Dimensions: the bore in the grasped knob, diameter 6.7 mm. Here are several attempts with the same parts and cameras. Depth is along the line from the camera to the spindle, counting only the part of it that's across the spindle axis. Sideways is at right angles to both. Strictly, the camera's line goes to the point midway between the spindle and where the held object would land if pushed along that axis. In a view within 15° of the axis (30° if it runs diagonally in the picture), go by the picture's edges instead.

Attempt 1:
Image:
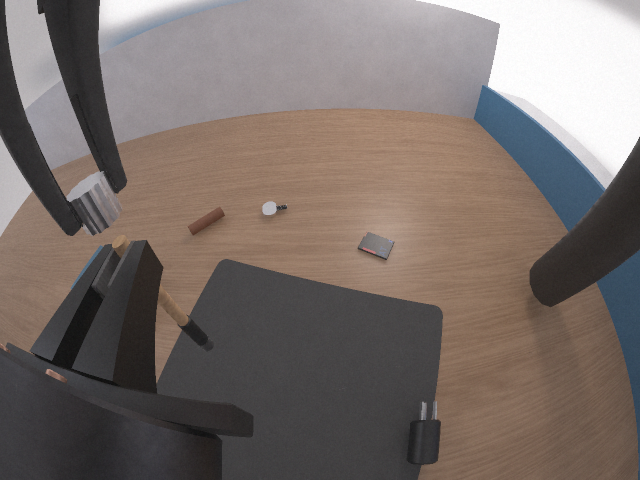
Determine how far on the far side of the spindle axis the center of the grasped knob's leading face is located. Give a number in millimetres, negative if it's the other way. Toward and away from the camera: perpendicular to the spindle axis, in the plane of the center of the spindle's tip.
0
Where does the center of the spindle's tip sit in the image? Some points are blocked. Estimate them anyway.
(118, 241)

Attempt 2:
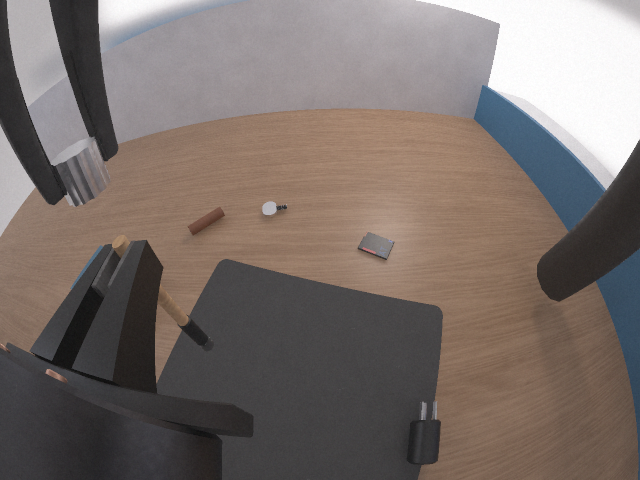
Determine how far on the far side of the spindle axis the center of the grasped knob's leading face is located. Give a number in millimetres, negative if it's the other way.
-4
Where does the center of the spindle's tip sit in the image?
(118, 241)

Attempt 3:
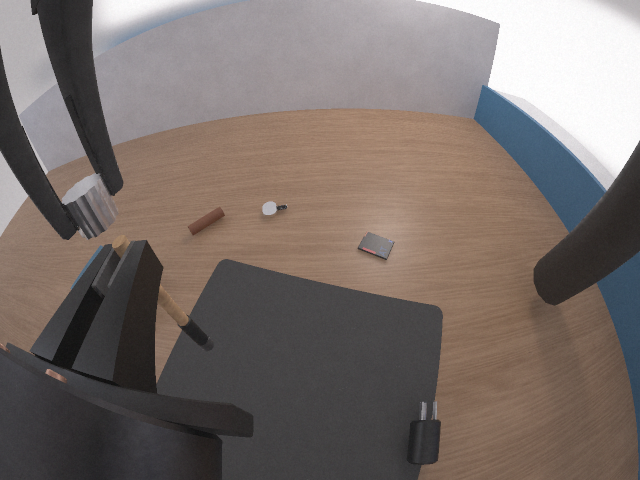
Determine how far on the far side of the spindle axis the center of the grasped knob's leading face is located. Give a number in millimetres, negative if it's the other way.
-1
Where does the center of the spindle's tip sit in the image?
(118, 241)

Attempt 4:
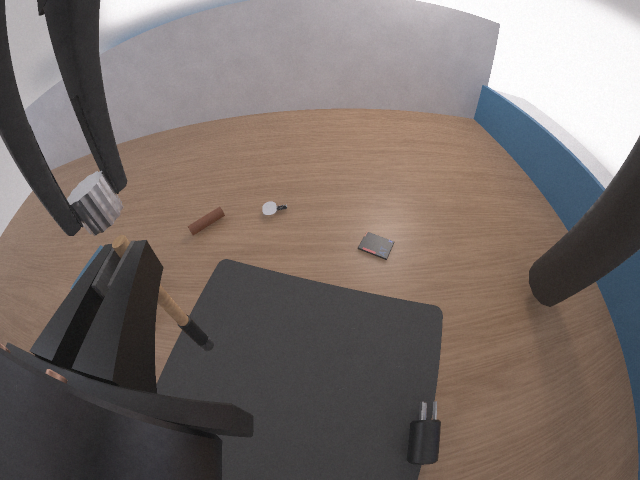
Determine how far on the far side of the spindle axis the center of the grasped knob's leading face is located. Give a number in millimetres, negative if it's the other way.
1
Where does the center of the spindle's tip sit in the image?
(118, 241)

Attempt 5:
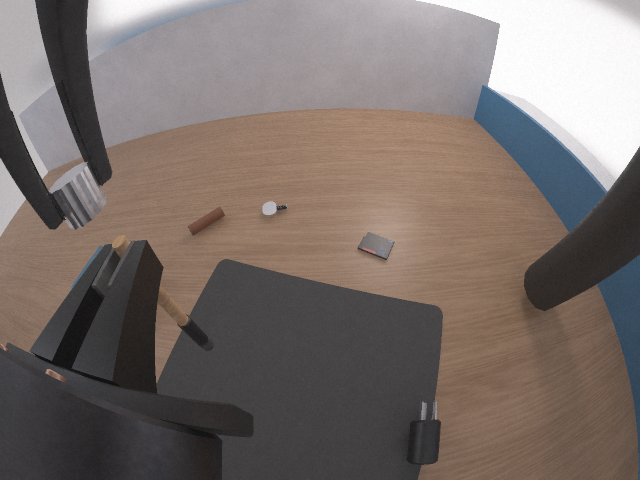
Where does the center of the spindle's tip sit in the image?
(118, 241)
